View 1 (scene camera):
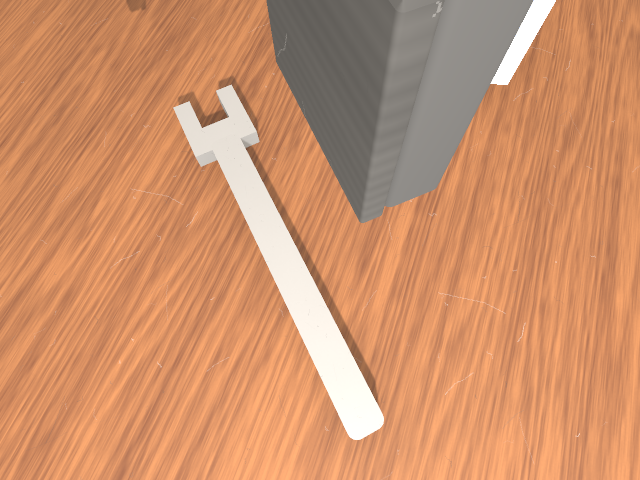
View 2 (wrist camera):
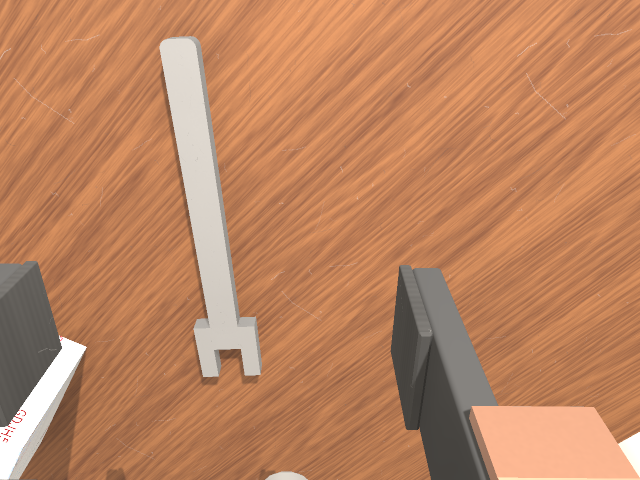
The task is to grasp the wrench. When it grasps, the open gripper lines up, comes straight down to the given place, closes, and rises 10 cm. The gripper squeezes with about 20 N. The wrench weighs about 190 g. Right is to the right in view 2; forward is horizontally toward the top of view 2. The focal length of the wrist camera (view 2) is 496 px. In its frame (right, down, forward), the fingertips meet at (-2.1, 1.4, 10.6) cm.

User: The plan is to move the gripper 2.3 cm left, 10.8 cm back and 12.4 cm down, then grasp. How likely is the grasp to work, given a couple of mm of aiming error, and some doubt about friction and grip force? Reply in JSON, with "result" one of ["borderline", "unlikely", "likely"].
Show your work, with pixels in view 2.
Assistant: Open fingertips: (169, 337) and (305, 339)
Their height above the table: 0.4 cm
Way in: clear.
The fingers overlap it by 0.4 cm from their tips.
Width at the pads: 3.3 cm
Once gripped, the pads press on it head-on.
Weight: about 190 g
Center of mass: (212, 247), 5.4 cm horizontally from the middle of where it's gripped
The pads can hold that.
Answer: {"result": "likely"}
